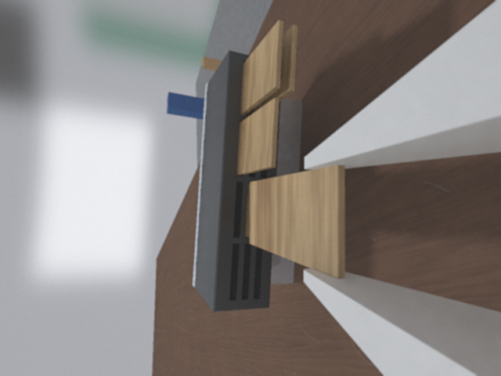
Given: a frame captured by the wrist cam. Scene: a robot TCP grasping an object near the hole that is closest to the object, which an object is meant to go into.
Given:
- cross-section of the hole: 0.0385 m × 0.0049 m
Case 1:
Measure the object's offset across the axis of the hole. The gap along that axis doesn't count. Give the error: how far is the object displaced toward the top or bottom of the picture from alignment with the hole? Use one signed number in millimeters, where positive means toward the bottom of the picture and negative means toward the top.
+1 mm
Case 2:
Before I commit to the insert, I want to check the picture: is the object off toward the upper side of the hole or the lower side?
It's off toward the lower side in the picture.
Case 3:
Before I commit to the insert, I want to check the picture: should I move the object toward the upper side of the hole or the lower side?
Move it toward the upper side in the picture.
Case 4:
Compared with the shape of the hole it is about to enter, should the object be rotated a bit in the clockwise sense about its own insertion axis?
Yes
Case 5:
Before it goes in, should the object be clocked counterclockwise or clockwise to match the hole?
clockwise
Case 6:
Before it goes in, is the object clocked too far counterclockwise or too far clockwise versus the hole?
counterclockwise
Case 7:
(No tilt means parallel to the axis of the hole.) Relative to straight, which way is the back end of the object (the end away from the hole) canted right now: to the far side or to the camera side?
Camera side
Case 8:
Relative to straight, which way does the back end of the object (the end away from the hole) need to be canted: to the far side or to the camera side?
Far side
